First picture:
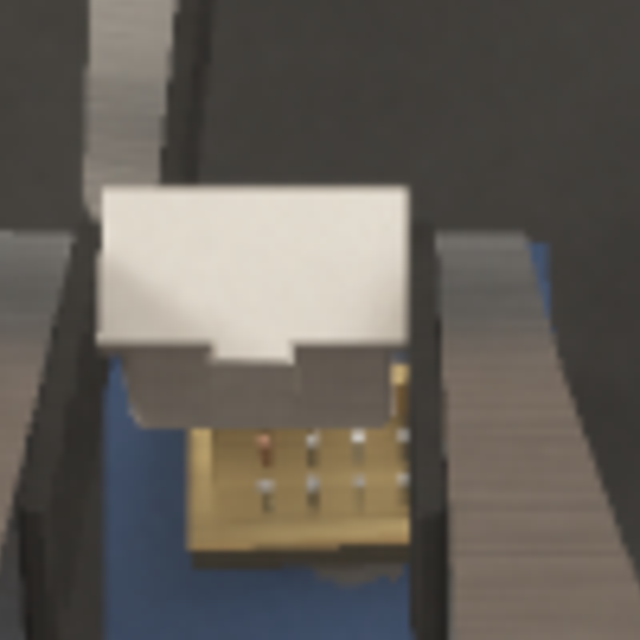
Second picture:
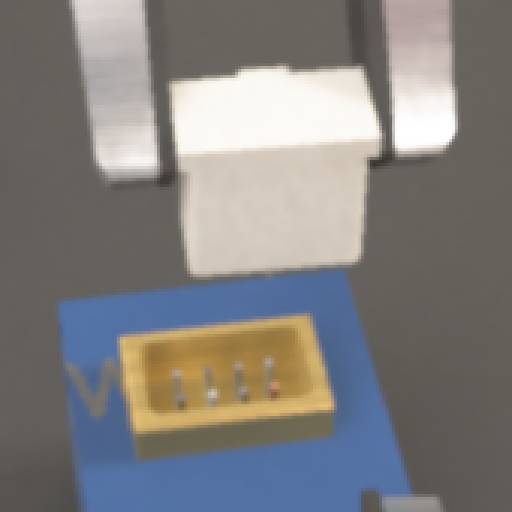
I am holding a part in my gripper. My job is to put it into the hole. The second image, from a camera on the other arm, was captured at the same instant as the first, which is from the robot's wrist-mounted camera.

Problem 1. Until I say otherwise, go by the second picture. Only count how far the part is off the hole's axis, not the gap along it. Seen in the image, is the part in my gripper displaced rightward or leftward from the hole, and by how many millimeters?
Rightward, 3.9 mm
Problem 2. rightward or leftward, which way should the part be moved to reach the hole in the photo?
leftward
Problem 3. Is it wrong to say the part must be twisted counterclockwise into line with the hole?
No
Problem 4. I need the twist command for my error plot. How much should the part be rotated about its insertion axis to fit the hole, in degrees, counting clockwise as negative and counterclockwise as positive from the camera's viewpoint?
2°
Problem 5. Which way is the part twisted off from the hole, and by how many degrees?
Clockwise, 2°
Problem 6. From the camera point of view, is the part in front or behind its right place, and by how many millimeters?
Behind, 0.8 mm
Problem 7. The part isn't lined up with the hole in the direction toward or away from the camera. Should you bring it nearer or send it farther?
Nearer
